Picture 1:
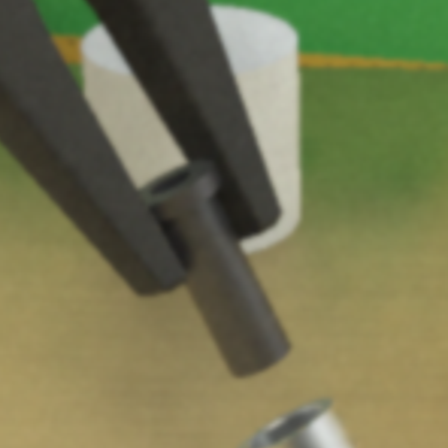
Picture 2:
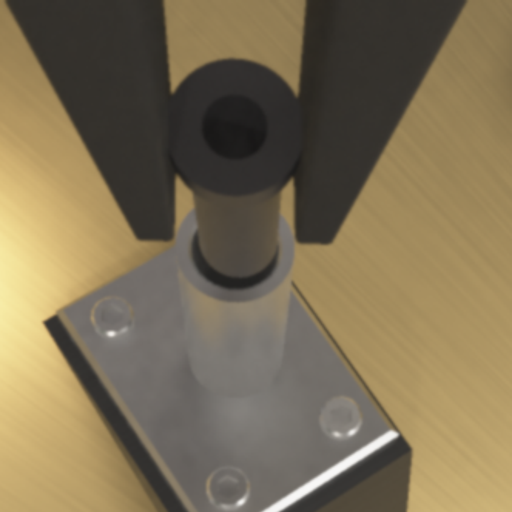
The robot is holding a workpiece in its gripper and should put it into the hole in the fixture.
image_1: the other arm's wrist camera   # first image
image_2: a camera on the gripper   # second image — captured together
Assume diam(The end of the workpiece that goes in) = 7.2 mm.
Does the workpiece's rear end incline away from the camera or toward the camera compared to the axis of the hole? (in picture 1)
toward
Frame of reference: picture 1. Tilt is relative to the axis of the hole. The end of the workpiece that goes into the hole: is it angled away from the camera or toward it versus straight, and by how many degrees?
Away from the camera, 10°
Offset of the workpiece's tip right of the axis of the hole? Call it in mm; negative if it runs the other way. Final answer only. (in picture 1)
1.5
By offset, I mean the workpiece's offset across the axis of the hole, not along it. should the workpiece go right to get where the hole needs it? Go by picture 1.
no
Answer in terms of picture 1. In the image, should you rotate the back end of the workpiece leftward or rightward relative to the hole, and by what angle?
Leftward, 2°
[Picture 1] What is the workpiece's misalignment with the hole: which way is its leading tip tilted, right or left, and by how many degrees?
Left, 2 degrees
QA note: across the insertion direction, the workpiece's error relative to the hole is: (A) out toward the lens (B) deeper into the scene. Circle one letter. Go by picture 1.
A
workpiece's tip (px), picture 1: (260, 359)
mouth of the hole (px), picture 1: (283, 427)
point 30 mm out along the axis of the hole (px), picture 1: (143, 183)
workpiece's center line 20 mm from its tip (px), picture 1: (176, 194)
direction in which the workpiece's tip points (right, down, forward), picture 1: [0.43, 0.84, 0.33]
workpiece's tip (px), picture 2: (238, 238)
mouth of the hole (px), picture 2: (235, 247)
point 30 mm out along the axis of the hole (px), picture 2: (234, 25)
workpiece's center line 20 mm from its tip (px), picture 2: (235, 135)
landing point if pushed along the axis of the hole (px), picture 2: (238, 282)
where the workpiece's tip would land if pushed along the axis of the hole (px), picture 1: (299, 426)
